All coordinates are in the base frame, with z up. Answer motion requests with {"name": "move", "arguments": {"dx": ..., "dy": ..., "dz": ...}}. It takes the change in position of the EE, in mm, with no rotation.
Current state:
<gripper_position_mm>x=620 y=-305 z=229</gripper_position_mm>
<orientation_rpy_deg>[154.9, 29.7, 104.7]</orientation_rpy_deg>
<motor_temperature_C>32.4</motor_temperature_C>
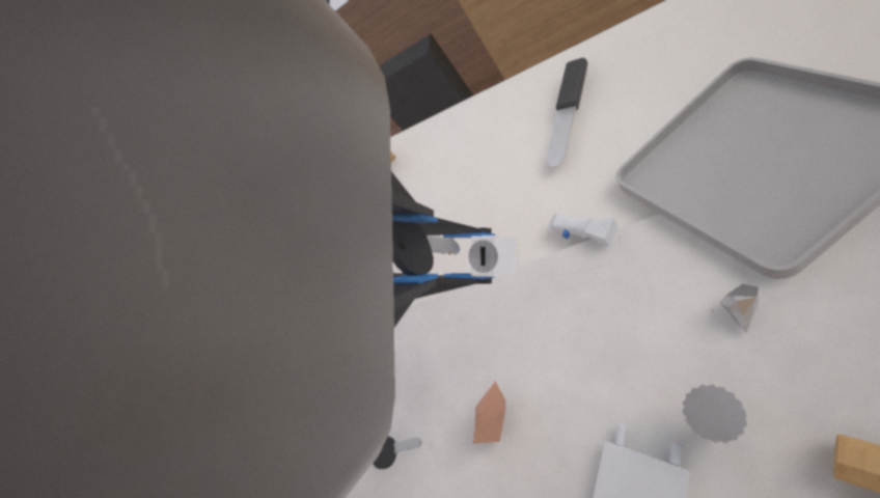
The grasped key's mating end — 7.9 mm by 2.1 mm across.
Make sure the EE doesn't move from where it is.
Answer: {"name": "move", "arguments": {"dx": 0, "dy": 0, "dz": 0}}
